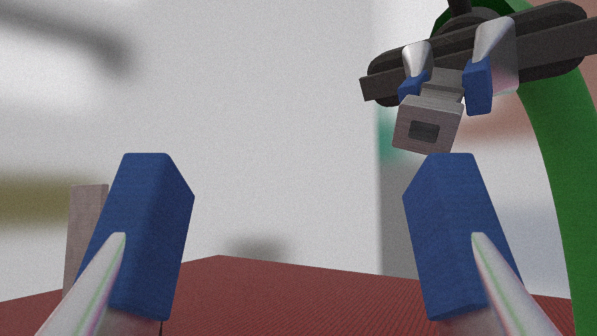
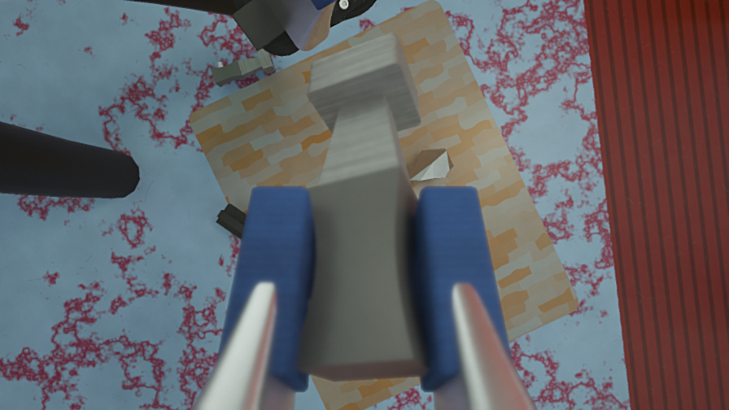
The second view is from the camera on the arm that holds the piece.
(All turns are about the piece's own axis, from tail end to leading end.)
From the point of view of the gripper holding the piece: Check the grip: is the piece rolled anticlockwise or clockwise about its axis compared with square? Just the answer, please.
Anticlockwise
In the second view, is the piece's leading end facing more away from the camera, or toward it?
Away
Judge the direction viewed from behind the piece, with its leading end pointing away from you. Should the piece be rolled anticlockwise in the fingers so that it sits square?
No
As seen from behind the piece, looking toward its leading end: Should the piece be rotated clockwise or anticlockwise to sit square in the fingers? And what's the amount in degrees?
Clockwise, 22.2°
